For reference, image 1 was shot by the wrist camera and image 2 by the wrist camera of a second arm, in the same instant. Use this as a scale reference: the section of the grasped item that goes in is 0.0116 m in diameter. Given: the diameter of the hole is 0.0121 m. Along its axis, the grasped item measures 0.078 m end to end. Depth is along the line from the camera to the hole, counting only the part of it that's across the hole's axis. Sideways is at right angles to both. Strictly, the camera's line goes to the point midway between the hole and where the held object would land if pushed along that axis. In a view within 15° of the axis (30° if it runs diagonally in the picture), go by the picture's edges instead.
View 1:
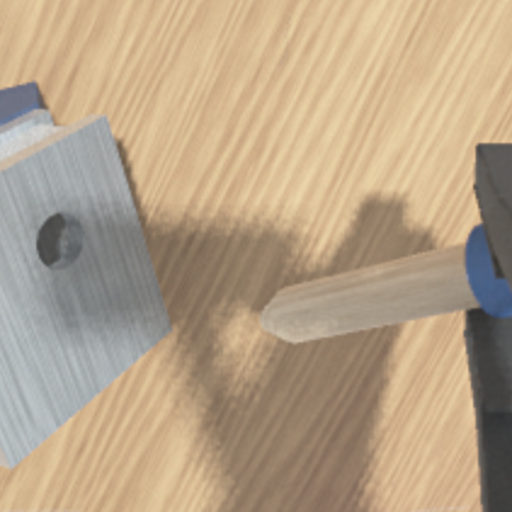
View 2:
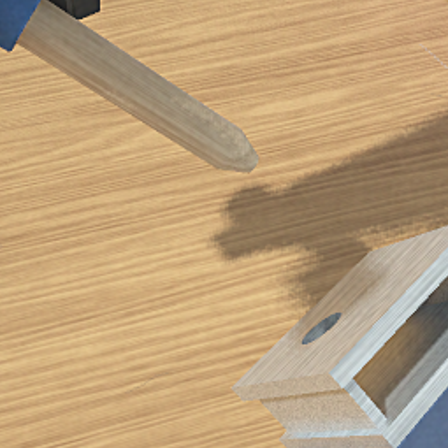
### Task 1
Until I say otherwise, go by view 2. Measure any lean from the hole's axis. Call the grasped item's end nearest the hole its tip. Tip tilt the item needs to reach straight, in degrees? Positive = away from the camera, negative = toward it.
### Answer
-9°
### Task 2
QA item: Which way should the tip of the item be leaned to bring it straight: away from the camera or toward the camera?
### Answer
The tip should be leaned 9° toward the camera.
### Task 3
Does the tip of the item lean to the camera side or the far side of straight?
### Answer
It leans to the far side, by 9°.
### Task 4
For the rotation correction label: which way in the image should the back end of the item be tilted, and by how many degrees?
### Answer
Right, 20°
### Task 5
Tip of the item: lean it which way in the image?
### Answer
Left
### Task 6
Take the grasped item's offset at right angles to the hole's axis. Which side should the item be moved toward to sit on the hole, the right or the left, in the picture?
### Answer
left
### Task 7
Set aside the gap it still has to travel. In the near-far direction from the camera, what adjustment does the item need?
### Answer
Move it nearer the camera.
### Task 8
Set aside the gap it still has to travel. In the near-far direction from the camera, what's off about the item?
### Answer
It's too far from the camera.
